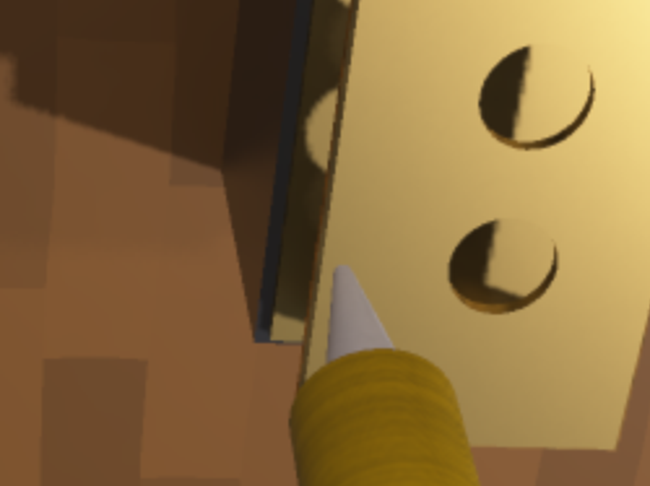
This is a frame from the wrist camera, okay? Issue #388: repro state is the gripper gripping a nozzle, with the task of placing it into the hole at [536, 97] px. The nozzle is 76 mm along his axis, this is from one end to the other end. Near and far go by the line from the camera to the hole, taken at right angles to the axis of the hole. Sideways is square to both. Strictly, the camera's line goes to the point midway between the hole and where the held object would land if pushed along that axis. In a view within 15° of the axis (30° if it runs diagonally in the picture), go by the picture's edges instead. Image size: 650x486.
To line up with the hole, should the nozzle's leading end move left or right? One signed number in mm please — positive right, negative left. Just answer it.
19
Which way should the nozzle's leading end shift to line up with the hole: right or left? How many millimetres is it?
Right, 19 mm
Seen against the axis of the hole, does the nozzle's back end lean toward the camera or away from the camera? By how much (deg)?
Away, 2°
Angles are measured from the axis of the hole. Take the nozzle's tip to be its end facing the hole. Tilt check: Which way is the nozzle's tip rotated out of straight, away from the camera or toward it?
The tip is rotated 2° toward the camera.
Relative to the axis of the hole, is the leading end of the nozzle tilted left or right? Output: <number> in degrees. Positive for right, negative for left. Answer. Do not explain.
2
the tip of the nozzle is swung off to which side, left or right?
right
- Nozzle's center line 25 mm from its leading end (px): (386, 480)
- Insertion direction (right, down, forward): [-0.09, -0.58, 0.81]
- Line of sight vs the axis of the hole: 30°
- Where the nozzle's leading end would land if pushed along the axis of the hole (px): (316, 174)
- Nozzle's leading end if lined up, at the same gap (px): (581, 190)
